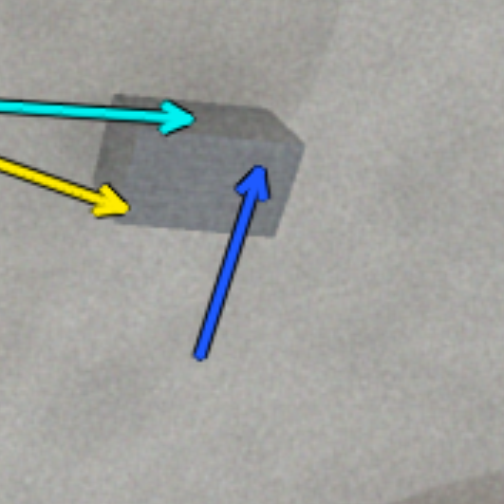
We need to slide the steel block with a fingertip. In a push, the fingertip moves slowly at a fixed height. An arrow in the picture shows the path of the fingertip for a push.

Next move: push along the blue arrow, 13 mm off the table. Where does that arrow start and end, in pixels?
From (200, 355) to (259, 171)

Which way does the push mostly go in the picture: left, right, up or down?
up

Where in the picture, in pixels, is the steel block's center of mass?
(192, 164)

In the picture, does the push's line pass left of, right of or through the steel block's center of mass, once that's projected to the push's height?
Right of it

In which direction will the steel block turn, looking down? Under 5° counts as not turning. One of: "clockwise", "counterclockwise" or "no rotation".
counterclockwise
